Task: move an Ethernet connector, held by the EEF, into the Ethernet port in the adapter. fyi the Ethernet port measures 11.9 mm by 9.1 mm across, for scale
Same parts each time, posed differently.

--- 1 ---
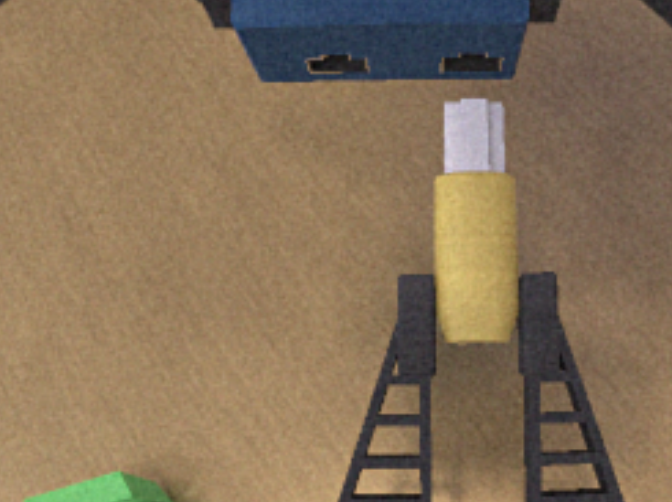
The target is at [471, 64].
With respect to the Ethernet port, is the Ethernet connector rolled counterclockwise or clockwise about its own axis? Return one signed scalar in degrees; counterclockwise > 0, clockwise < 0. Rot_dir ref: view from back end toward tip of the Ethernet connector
0
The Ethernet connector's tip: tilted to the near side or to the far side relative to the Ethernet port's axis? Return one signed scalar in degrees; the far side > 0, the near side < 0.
0
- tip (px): [472, 107]

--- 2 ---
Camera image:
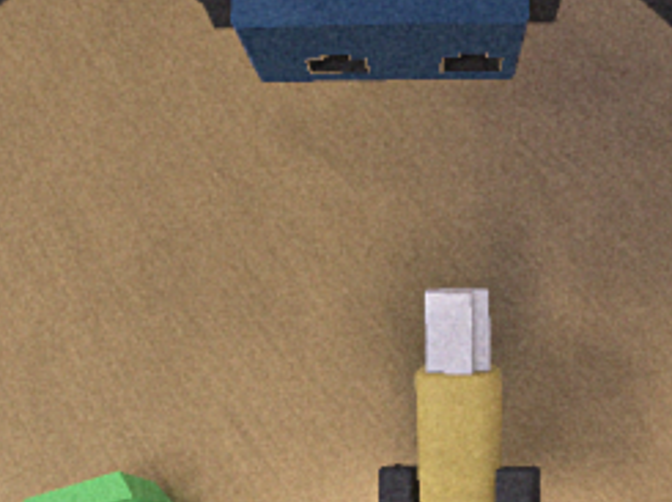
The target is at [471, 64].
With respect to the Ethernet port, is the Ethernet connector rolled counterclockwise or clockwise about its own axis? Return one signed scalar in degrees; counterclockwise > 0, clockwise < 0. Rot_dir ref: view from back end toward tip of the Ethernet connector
1
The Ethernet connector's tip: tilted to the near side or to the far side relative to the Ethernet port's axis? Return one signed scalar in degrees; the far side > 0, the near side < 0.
-14
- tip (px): [456, 290]

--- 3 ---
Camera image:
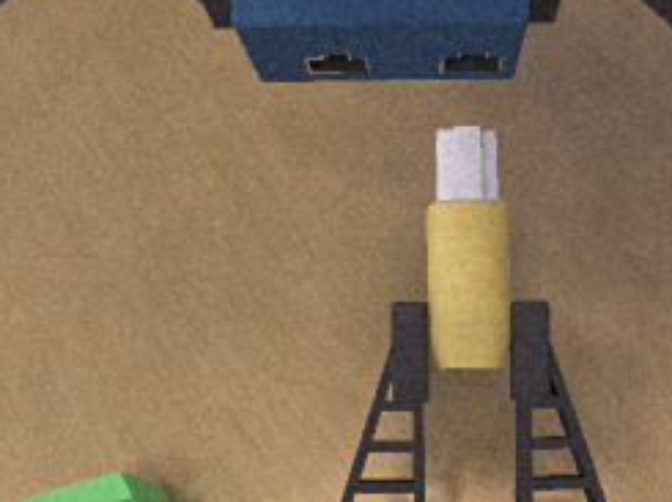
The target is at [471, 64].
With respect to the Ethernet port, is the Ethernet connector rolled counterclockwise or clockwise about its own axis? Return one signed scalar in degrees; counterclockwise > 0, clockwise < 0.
-1
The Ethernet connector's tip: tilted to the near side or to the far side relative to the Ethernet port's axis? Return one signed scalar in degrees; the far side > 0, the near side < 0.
0
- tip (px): [465, 134]

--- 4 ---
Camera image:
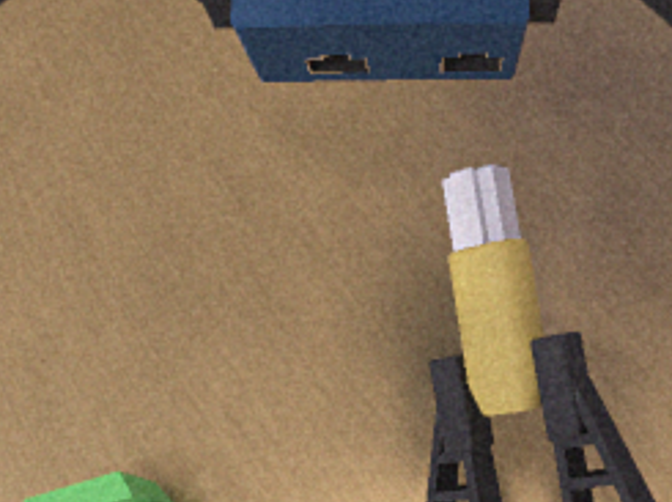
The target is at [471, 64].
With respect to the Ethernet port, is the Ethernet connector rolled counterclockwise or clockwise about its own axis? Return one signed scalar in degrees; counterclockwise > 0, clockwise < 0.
36
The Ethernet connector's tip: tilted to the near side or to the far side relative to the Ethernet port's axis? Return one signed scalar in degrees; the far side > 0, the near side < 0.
-3
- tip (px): [475, 173]

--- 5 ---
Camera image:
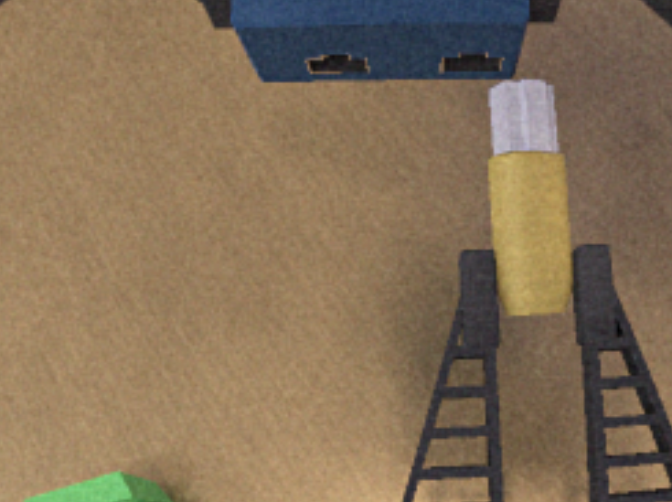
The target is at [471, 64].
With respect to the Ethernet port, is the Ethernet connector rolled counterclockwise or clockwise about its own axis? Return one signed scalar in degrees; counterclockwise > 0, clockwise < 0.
-25
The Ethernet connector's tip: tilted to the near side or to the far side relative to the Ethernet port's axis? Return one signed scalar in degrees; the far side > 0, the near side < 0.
-6
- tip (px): [520, 86]

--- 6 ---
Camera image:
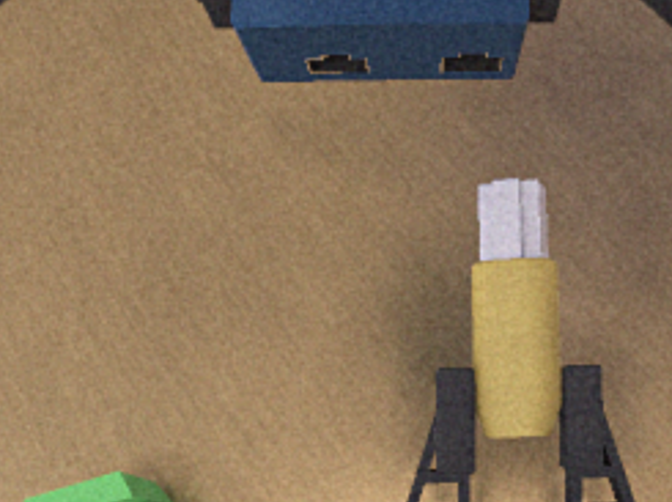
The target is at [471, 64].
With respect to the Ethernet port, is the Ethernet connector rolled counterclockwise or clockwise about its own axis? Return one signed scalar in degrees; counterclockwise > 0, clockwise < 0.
20
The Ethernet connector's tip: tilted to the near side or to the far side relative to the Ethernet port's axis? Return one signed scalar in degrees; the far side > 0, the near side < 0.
0
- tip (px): [512, 185]
